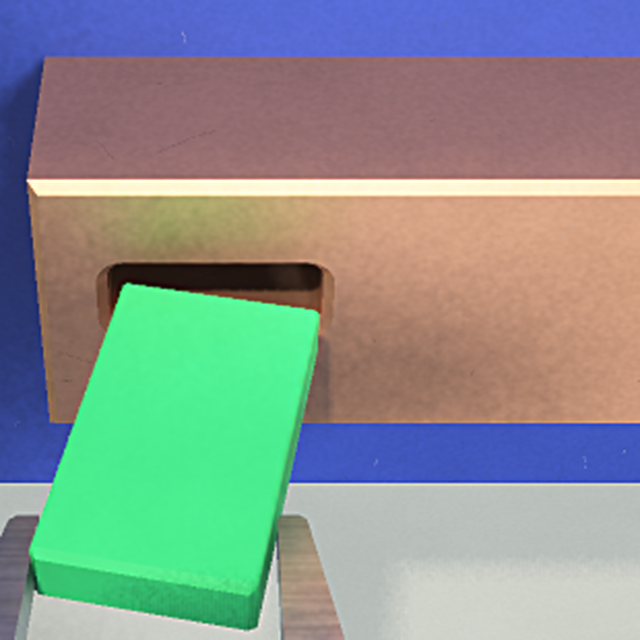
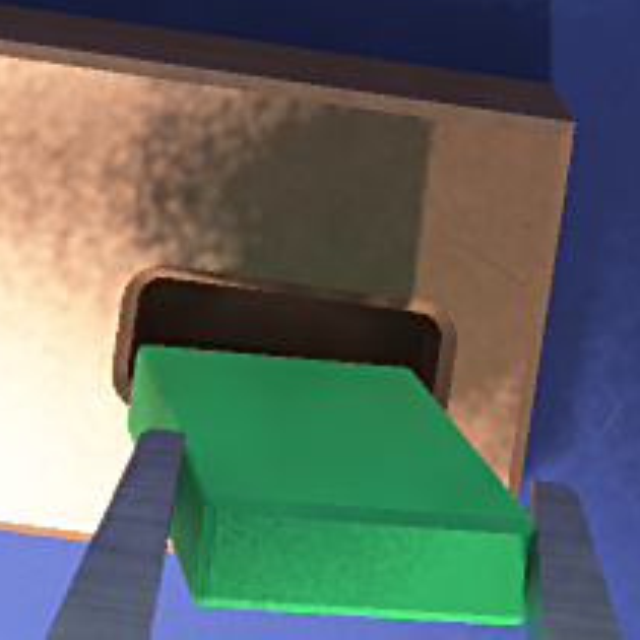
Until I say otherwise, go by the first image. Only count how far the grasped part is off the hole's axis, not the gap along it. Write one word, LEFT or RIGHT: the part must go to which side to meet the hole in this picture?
LEFT
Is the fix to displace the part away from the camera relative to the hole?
Yes
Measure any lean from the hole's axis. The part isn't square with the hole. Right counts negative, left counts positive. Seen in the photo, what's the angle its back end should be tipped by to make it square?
-11°
